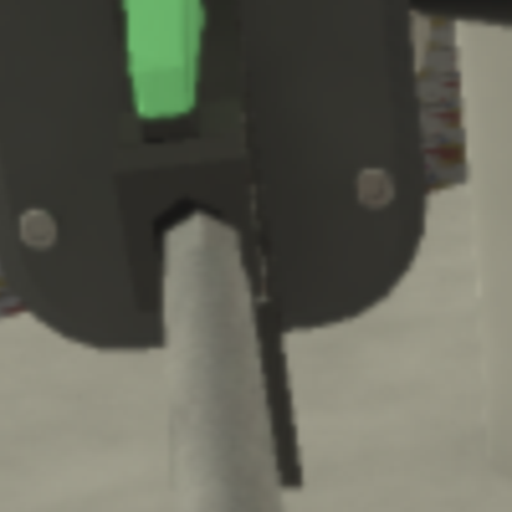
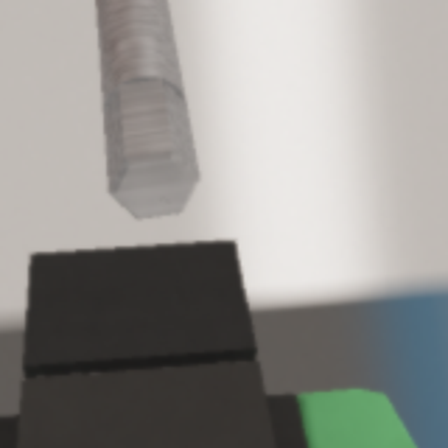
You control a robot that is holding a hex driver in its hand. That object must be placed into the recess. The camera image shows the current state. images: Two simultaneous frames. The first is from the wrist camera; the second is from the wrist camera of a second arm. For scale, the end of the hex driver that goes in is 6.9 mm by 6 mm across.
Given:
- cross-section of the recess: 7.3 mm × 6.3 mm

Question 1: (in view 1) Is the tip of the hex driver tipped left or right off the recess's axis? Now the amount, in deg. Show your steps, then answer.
Tip at x=202, y=251
50 mm back along its center line: x=226, y=488
If it were straight, that would be at x=203, y=478
The difference has a component of 22.7 px right
At about 15.55 px/mm, that's 22.7 / 15.55 = 1.5 mm
Its rear end leans asin(1.5 / 50) = 2° that way, so its tip points left
So: left, 2°
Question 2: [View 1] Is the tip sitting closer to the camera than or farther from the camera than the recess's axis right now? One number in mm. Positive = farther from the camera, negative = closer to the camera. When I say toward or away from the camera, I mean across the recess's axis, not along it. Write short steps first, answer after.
View 1: tip at x=202, y=251, recess at x=190, y=236
View 2: tip at x=154, y=189, recess at x=137, y=315
Let g be the gap along the axis, d the offset away from view 1's camera, and s the offset to the right in view 1
s ≈ 1.1 mm
In view 1 it looks 1.2 mm out along the axis: 0.27 g + 0.96 d - 0.01 s = 1.2
In view 2 it looks 9.0 mm out along the axis: 0.7 g - 0.11 d + 0.71 s = 9.0
Solving: g = 11.4 mm, d = -2.0 mm
So: -2.0
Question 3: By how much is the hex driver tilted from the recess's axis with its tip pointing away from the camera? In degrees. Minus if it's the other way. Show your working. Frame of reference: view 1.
If it were straight, the hex driver would be seen about 16° from end-on
It's seen about 17° from end-on
Its rear end leans 17 - 16 = 1° farther from the camera, so its tip points closer to the camera
So: -1
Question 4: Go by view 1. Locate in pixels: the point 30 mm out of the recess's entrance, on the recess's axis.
x=188, y=345
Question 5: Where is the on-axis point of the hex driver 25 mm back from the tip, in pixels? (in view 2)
x=134, y=20
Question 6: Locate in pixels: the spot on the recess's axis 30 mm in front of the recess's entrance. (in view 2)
x=122, y=76
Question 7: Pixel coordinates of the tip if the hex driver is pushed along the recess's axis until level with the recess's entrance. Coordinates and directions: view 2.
x=165, y=298
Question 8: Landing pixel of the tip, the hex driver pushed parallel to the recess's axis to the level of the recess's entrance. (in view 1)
x=202, y=214
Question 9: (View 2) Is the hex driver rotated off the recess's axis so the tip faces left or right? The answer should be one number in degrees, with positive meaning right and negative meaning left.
1
